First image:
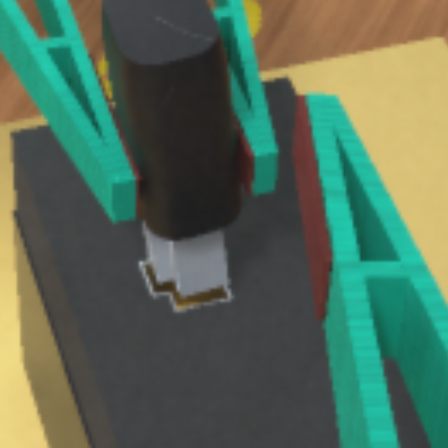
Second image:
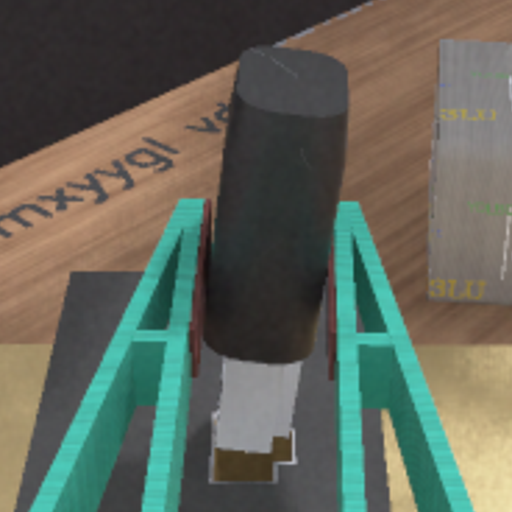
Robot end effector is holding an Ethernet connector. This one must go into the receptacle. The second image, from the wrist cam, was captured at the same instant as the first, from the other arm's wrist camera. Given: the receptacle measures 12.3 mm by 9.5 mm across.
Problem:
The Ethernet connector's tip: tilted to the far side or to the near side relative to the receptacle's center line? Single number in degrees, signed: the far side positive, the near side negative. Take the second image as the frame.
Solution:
-0.2
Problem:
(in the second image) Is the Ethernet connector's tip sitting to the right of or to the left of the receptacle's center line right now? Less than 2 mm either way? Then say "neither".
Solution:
neither
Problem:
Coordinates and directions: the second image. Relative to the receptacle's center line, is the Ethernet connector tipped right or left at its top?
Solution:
Right
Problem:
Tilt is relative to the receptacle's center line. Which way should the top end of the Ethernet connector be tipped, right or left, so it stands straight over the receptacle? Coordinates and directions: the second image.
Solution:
It should be tipped left.
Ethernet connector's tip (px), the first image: (192, 259)
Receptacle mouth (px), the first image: (189, 270)
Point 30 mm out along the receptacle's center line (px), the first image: (195, 111)
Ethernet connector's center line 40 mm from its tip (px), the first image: (163, 47)
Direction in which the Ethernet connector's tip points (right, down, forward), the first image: [0.11, 0.68, 0.73]
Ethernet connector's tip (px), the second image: (244, 421)
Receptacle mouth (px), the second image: (244, 446)
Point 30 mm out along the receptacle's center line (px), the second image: (242, 237)
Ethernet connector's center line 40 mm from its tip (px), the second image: (286, 127)
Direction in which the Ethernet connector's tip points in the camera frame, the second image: [-0.14, 0.85, 0.51]
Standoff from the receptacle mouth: 3 mm
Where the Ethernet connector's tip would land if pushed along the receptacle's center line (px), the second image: (244, 441)
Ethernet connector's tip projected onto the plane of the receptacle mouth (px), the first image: (192, 275)
